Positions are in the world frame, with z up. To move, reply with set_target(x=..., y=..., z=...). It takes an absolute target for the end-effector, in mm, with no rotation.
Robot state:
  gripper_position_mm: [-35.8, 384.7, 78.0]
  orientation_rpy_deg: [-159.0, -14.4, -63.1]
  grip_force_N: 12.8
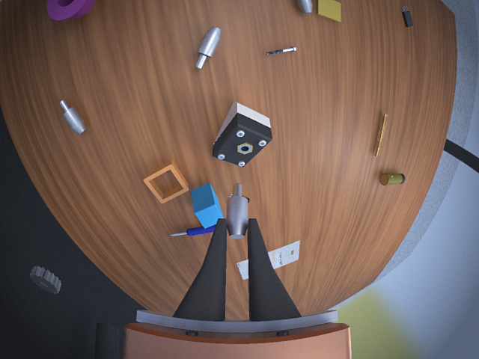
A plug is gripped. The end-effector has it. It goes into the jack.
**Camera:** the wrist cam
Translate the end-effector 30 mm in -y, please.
set_target(x=-35.8, y=354.7, z=78.0)
